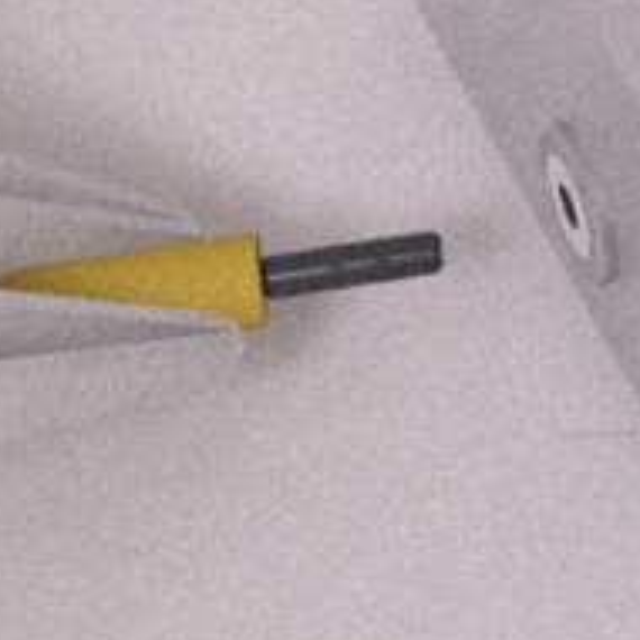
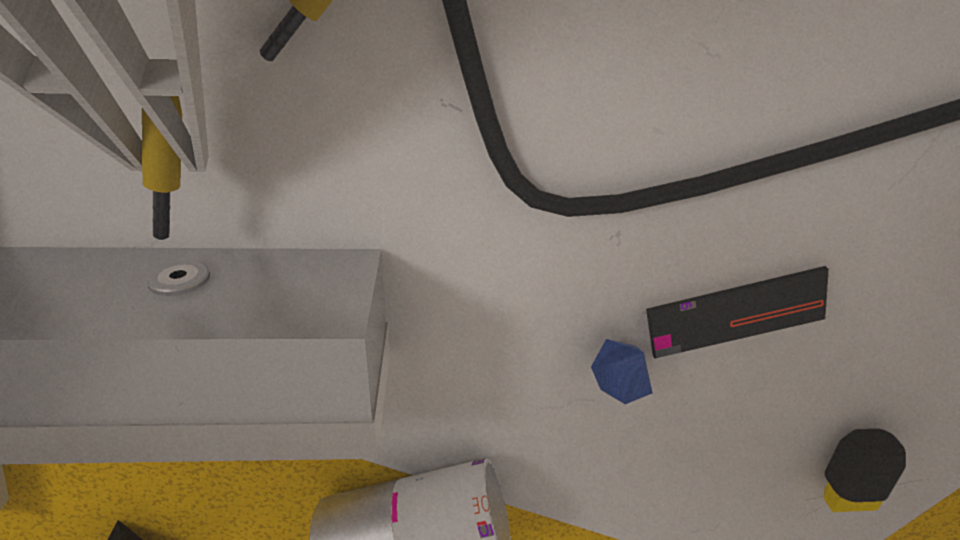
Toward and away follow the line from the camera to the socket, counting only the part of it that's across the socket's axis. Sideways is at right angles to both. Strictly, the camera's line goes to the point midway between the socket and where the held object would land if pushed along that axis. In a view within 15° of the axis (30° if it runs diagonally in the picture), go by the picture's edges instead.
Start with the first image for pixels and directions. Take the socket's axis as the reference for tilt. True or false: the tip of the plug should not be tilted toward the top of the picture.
False

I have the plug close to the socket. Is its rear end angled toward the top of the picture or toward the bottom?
Top

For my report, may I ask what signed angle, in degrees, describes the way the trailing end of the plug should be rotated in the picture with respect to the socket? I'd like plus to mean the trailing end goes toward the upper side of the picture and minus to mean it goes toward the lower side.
-11°

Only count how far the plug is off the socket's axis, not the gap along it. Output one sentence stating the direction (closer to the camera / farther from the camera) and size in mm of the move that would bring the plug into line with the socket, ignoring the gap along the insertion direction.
Move it 1.4 mm farther from the camera.

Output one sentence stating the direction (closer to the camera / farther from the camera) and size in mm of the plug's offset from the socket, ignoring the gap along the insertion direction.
The plug is 1.4 mm closer to the camera.

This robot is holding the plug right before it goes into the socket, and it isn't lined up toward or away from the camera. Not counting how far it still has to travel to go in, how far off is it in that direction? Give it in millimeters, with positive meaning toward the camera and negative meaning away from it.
+1.4 mm

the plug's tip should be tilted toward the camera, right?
no
